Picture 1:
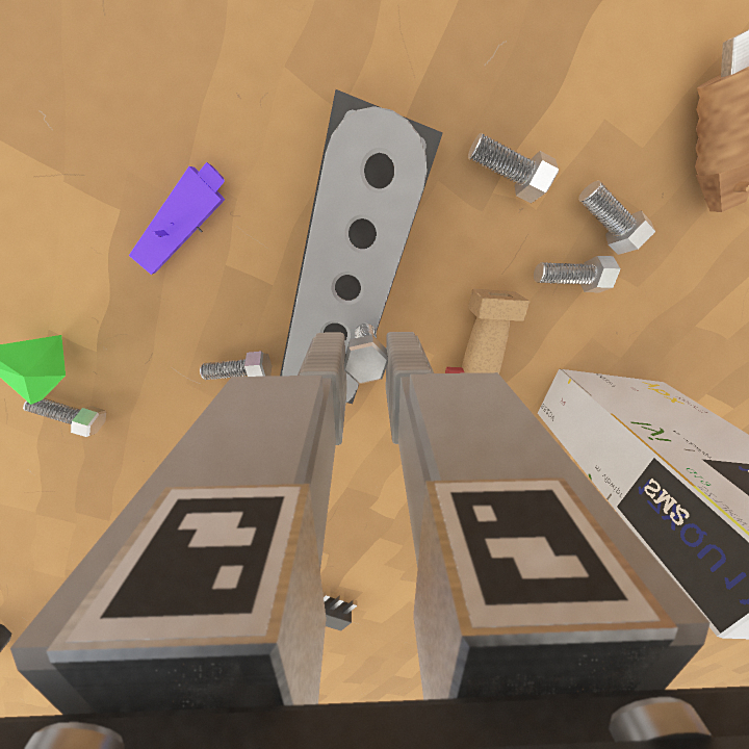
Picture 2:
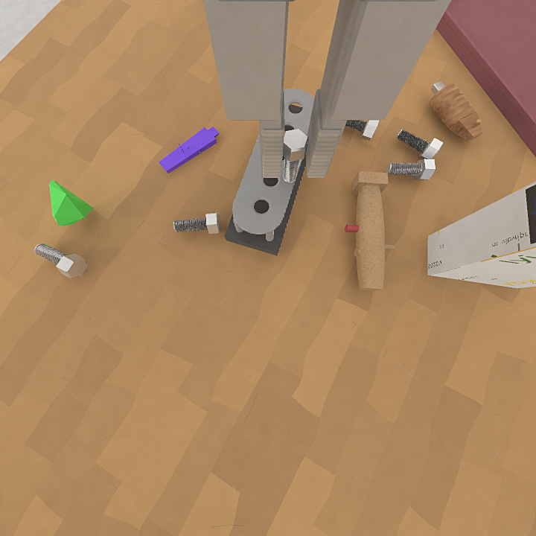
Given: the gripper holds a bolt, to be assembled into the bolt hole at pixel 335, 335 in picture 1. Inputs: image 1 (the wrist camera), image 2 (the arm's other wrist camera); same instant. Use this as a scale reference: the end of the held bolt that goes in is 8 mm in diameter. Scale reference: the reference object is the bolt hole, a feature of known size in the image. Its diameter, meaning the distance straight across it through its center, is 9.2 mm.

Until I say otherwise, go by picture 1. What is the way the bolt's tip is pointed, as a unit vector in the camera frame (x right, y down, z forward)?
[-0.03, -0.44, 0.90]
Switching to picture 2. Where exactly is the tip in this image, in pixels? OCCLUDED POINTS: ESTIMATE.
x=289, y=177
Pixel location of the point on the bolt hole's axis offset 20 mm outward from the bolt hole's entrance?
x=271, y=156
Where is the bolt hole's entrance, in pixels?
x=270, y=178
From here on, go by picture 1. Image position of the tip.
x=365, y=332
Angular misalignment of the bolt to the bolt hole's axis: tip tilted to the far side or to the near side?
Far side
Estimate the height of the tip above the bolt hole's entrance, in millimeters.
0.3
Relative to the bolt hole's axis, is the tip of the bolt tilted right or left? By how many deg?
0°
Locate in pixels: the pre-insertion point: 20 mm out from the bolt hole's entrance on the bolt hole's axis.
x=330, y=358
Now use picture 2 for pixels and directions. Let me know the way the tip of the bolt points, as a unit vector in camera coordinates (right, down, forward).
[0.00, 0.26, 0.97]
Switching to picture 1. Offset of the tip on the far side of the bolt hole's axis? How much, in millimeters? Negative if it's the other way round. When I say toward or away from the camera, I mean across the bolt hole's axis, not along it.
-2.3
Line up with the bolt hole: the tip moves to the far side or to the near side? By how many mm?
2.3 mm to the far side
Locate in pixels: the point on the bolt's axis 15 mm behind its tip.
x=365, y=347
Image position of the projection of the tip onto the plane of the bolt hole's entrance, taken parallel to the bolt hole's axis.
x=365, y=332
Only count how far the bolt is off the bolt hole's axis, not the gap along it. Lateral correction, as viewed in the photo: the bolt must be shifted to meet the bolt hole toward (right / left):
Left
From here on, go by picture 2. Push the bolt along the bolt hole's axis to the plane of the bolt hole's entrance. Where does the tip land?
x=289, y=177
